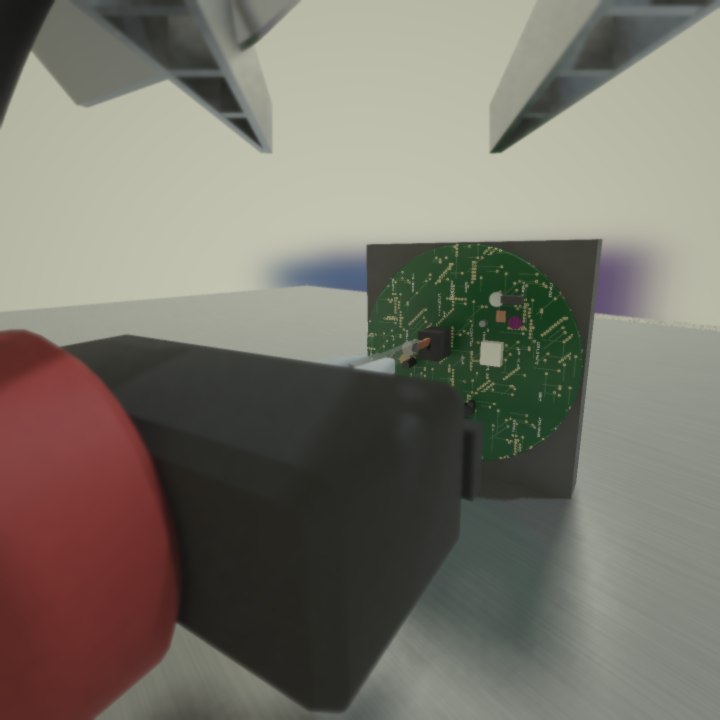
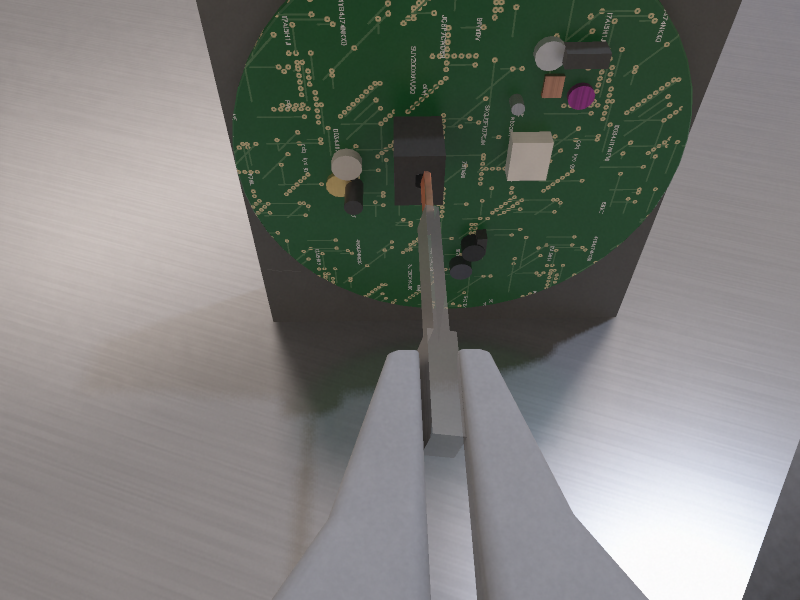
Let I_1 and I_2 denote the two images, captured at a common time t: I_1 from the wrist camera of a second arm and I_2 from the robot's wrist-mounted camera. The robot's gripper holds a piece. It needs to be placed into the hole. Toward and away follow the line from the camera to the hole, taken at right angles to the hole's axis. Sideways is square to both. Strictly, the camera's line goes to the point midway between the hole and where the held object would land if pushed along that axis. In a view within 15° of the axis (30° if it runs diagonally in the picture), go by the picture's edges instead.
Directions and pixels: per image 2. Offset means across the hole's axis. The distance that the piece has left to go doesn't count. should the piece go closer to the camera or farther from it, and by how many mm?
farther from the camera, 3.2 mm
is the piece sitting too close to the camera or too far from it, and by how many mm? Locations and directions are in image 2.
too close to the camera, 3.2 mm
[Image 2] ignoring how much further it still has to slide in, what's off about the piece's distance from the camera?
it's too close
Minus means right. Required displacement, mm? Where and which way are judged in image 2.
1.3 mm
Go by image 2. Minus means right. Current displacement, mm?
-1.3 mm
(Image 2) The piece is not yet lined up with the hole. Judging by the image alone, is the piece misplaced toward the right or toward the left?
Toward the right
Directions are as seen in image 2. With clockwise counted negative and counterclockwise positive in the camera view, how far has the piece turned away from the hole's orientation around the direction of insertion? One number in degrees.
-13°
